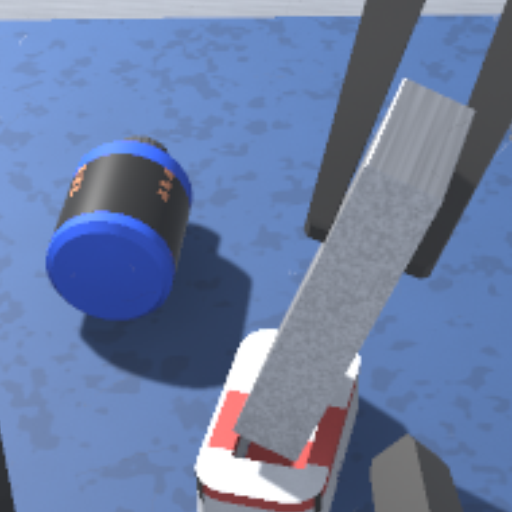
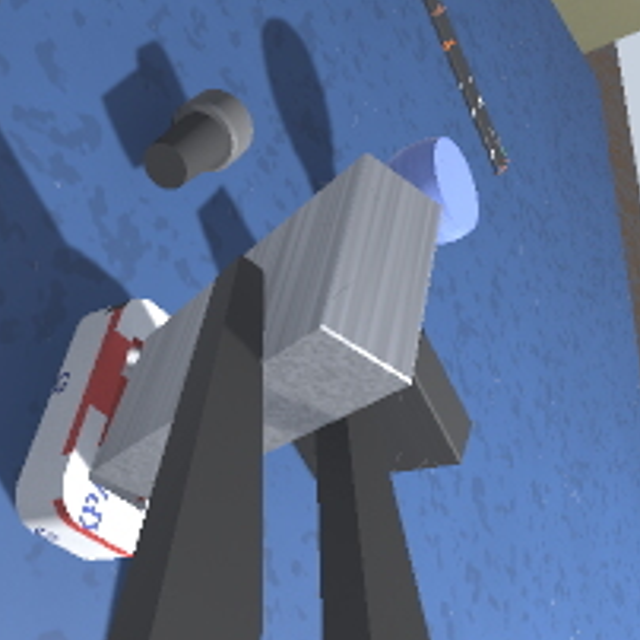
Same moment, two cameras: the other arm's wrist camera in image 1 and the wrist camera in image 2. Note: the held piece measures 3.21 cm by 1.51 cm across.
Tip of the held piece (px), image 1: (284, 399)
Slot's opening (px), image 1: (284, 409)
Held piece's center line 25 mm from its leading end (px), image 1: (324, 323)
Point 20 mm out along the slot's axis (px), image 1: (283, 342)
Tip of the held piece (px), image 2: (150, 418)
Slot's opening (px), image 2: (139, 421)
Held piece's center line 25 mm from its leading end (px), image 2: (208, 379)
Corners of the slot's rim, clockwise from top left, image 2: (134, 335), (183, 374), (143, 513), (86, 478)
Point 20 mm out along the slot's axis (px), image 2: (211, 406)
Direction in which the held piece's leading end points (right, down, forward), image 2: [-0.54, 0.38, 0.75]
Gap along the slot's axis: 3.4 mm
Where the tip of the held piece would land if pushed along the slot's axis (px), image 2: (139, 420)
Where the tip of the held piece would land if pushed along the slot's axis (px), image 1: (284, 409)

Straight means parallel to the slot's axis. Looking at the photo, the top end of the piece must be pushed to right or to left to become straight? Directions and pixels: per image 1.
left

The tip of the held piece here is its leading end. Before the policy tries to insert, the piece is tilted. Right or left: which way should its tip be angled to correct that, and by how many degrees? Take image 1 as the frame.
Right, 20 degrees

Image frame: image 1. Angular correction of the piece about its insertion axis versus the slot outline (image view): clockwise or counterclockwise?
counterclockwise

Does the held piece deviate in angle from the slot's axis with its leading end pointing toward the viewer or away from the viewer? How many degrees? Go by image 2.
17° away
